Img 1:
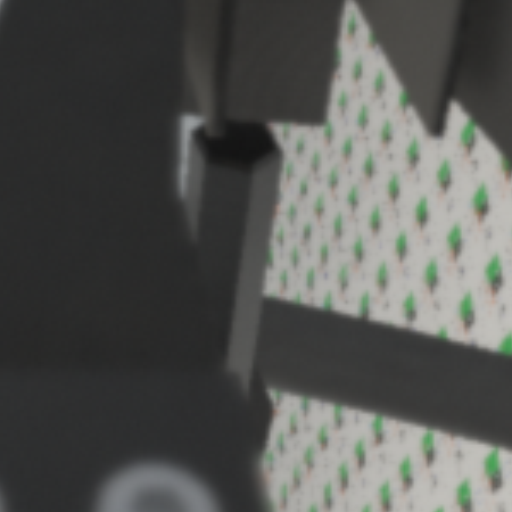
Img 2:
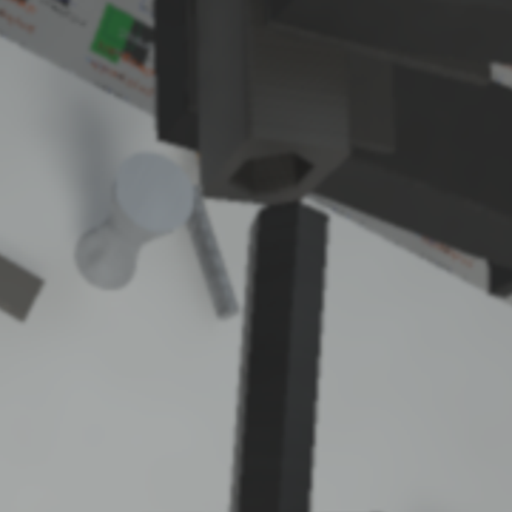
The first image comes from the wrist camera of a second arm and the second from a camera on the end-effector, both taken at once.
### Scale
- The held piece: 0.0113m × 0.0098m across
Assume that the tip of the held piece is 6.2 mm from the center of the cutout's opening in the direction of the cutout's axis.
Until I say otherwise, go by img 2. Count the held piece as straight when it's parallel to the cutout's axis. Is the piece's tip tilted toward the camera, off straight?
No.
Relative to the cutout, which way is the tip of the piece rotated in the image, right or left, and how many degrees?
Right, 5 degrees
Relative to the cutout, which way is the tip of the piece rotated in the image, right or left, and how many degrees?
Right, 5 degrees
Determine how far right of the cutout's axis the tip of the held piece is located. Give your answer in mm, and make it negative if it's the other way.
2.1
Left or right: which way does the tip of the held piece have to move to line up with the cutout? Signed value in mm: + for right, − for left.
-2.1
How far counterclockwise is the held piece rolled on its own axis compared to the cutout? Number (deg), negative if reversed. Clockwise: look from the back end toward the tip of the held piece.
13
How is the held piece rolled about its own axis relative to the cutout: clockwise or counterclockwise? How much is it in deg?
13° counterclockwise
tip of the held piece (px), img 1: (237, 137)
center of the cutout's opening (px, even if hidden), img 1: (246, 83)
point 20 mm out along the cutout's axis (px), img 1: (230, 219)
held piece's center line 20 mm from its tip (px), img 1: (221, 257)
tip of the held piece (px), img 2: (289, 217)
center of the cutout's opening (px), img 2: (272, 175)
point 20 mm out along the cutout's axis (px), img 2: (275, 315)
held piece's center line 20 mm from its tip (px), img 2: (279, 357)
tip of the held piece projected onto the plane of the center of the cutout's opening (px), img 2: (287, 174)
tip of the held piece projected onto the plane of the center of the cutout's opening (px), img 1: (242, 93)
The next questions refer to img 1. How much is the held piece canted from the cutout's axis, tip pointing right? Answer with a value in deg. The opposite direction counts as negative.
1
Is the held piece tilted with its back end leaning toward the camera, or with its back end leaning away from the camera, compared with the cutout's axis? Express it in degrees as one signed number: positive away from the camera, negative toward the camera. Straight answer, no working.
6
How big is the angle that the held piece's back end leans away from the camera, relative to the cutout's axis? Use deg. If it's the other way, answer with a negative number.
6
